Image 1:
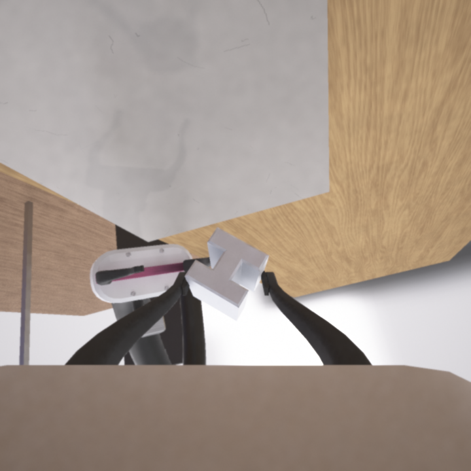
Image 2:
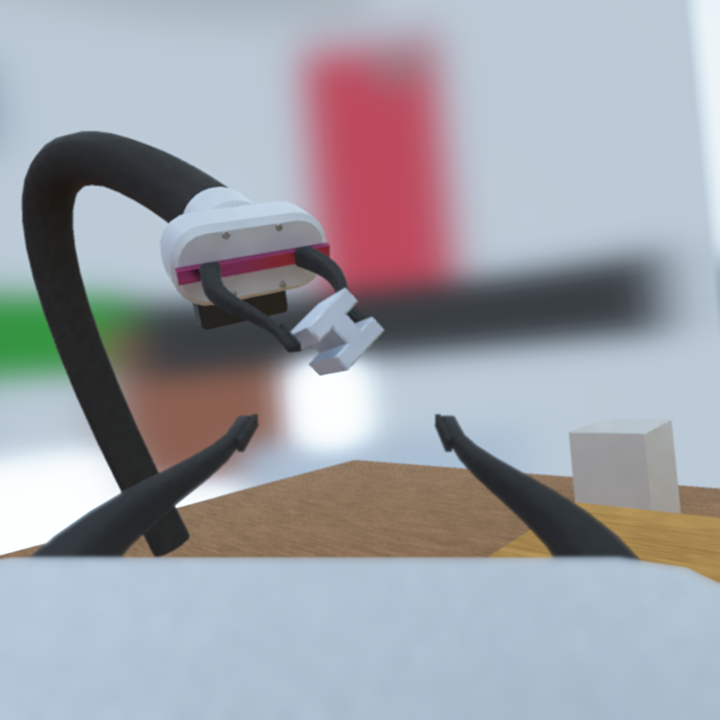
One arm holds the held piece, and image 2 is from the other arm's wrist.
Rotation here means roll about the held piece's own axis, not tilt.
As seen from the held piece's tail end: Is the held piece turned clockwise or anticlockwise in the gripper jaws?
Clockwise
